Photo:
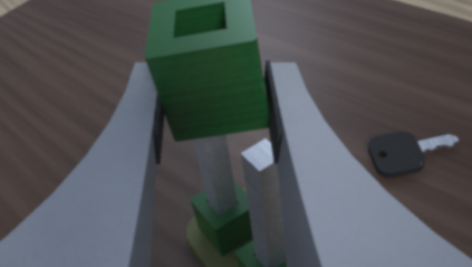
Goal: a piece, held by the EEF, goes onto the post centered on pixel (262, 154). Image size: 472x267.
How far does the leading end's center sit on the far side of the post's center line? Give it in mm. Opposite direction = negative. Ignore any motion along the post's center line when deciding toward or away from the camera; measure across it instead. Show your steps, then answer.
Leading end at [220, 103], post at [262, 154]
Gap along the axis ≈ 25.6 mm
Pushed straight on, it lands at [235, 190]
Its miss has a component of 31.8 px nearer to the camera
Scale that way ≈ 3.28 px/mm
Offset = 31.8 / 3.28 = 9.7 mm
=> -9.7

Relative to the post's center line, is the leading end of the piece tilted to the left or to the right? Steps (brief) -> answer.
Leading end at [220, 103]
10 mm back along its center line: [210, 60]
If it were straight, that would be at [213, 59]
The difference has a component of 3.0 px to the left
At about 5.84 px/mm, that's 3.0 / 5.84 = 0.5 mm
Its rear end leans asin(0.5 / 10) = 3° that way, so its leading end points to the right
=> right

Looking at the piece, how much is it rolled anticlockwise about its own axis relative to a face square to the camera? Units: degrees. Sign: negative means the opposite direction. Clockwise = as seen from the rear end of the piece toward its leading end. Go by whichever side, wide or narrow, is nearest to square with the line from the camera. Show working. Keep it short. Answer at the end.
Across its leading end, its midline runs from [175, 110] to [266, 95]
Square to the camera, that would run from [176, 114] to [265, 92]
So it's rolled about 7° clockwise
=> -7

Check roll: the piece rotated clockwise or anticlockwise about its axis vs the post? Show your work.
Across its leading end, its midline runs from [175, 110] to [266, 95]
Matched to the post, that would run from [181, 126] to [257, 81]
So it's rolled about 32° clockwise
=> clockwise

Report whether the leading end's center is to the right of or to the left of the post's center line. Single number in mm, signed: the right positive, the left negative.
-7.2

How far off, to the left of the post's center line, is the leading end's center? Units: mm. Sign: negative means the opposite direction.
7.2
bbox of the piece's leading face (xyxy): [173, 67, 271, 143]
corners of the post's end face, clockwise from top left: [240, 153], [265, 138], [284, 155], [259, 171]
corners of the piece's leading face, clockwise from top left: [177, 81], [261, 67], [271, 128], [173, 143]
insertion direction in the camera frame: [0.15, 0.81, 0.57]
